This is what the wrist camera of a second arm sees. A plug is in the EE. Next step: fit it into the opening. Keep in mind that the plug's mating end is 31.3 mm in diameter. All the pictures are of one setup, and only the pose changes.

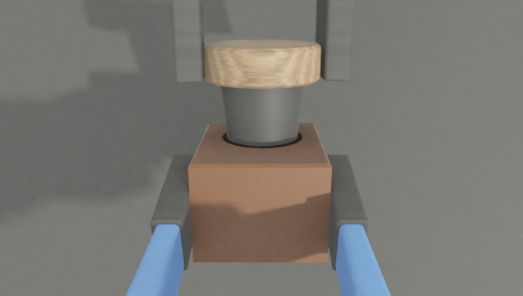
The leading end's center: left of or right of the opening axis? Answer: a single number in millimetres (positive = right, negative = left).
0.0

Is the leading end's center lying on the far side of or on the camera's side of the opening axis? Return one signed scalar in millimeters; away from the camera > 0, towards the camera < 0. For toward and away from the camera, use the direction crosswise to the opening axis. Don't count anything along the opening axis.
0.2

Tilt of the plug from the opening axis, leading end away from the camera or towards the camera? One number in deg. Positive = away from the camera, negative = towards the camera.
0

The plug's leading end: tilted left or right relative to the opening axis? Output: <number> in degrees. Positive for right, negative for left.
0
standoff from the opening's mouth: 0.2 mm

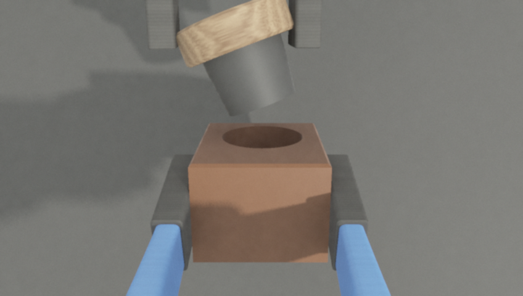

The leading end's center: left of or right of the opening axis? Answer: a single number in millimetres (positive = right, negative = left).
-0.1

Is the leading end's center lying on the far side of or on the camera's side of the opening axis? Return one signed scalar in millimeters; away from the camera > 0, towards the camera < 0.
3.0

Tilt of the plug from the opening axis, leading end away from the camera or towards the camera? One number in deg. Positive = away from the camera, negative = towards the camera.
-5

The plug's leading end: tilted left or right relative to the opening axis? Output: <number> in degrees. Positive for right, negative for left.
20
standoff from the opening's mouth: 12.7 mm

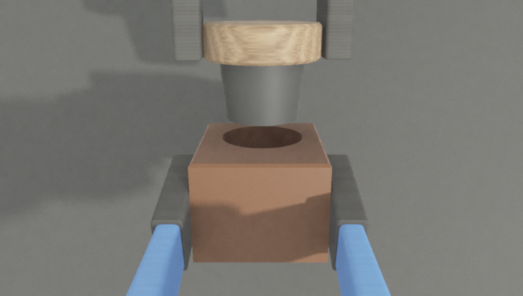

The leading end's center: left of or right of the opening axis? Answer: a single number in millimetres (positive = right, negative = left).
0.0

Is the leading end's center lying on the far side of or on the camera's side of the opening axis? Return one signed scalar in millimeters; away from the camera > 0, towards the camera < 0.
0.0

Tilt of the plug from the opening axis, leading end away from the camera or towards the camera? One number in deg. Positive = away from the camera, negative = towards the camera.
0

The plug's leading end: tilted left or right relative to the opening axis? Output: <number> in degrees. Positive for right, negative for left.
0
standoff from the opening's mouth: 7.8 mm

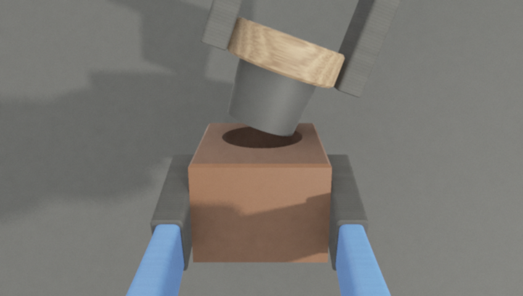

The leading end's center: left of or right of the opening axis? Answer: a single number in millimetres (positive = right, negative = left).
-0.8

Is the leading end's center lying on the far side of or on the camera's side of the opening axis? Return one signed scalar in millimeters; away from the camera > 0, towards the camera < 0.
3.7

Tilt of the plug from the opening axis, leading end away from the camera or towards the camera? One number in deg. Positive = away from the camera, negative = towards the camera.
-2

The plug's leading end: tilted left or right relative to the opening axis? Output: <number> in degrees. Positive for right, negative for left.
-19
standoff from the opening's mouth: 4.7 mm

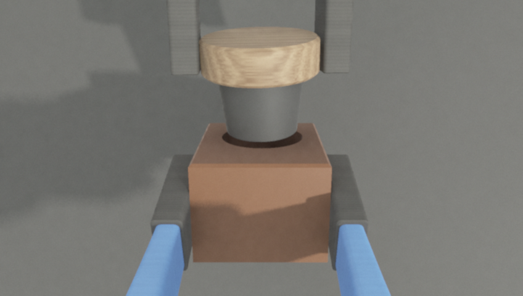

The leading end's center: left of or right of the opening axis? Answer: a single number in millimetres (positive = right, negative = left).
-0.1

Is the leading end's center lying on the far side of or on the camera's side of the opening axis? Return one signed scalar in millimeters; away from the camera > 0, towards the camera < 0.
0.1

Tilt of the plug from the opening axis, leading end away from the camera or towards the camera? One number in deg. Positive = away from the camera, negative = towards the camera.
7

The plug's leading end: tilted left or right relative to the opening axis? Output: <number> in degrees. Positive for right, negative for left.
1
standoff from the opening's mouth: 3.3 mm

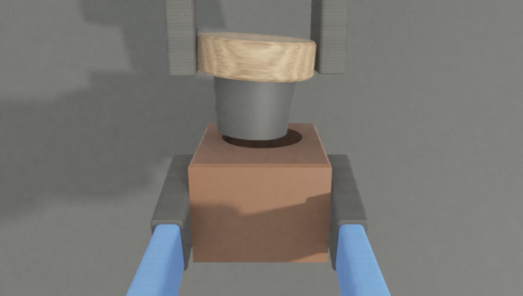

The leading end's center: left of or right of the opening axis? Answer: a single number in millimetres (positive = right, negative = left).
-4.2

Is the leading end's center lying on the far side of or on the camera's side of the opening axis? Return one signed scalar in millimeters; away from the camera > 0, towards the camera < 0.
-0.3

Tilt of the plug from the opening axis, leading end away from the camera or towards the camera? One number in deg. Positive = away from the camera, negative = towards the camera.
0

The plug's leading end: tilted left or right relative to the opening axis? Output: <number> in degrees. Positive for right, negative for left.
-4
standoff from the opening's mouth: 2.6 mm

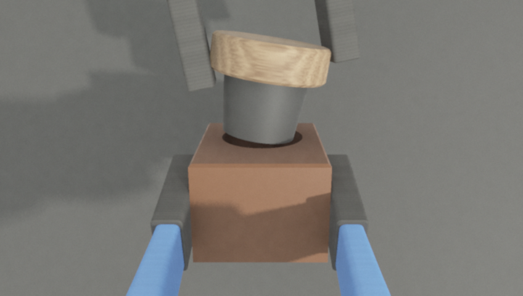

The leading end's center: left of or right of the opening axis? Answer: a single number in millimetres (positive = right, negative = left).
-1.7

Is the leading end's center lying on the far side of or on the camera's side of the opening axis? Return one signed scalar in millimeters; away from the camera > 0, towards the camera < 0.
-2.8

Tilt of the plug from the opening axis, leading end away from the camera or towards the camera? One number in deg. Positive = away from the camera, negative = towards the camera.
-1

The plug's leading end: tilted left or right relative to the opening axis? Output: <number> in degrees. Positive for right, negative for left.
-9
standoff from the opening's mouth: 2.3 mm

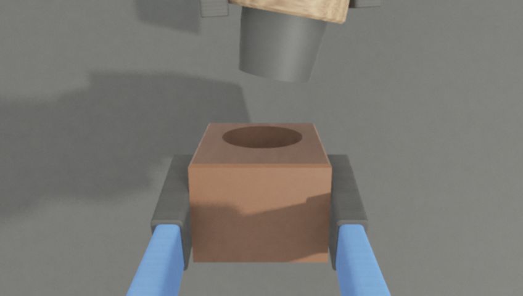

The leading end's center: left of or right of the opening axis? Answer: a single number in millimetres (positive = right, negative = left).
4.5

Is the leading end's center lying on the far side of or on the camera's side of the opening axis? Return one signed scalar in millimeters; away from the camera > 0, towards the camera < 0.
0.3

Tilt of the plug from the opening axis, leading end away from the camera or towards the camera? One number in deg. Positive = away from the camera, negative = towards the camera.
-1

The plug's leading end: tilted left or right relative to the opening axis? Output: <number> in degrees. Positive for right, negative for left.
-10
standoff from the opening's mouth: 24.3 mm
